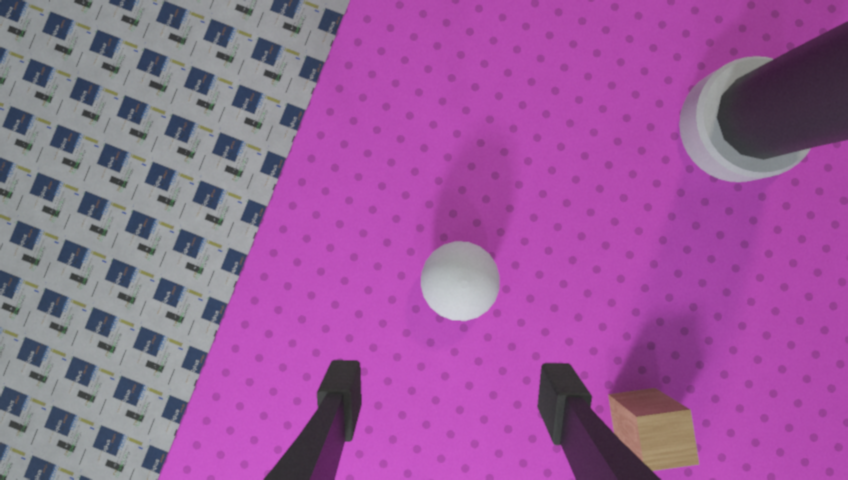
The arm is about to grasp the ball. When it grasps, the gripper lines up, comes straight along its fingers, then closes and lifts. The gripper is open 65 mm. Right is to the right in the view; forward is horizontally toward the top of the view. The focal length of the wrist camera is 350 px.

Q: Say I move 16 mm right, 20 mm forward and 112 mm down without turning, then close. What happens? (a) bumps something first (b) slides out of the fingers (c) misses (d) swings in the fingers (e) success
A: e

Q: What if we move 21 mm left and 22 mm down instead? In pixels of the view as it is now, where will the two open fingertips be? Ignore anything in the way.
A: (322, 363) and (472, 365)

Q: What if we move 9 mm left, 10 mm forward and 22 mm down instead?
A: (349, 340) and (500, 343)

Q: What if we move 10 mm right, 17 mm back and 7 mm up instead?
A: (387, 440) and (575, 443)

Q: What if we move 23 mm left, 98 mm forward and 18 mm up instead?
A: (282, 98) and (483, 100)
